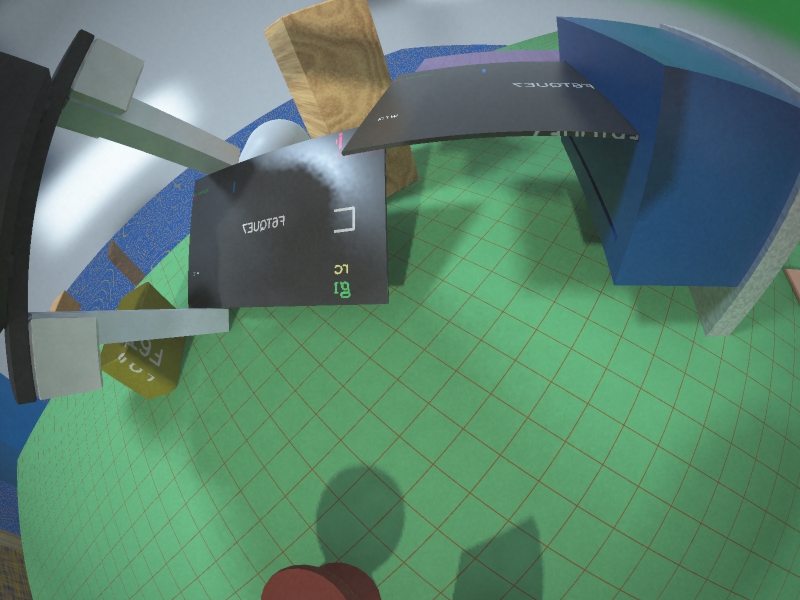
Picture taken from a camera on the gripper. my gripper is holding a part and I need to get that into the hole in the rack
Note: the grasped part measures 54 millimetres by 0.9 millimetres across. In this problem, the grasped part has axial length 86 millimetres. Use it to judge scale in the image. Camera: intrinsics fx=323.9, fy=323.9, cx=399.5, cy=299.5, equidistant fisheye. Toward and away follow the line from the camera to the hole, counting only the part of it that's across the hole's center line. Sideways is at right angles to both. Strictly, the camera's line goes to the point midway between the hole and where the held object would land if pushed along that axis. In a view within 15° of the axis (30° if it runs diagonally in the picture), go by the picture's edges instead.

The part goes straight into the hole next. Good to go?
Not yet. Turn the part 37 deg counterclockwise, as seen from its tail end. Move the part 7.4 mm up in the image and 4.2 mm away from the camera. Then push it straight in.

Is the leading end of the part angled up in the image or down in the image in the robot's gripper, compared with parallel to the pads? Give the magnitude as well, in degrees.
2 deg up
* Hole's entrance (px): (587, 169)
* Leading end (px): (386, 205)
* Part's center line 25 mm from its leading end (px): (309, 216)
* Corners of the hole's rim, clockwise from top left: (566, 126), (616, 234), (615, 240), (565, 131)
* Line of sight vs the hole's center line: 74 deg
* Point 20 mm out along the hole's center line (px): (514, 169)
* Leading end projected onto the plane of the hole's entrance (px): (592, 197)
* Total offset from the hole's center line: 8.5 mm
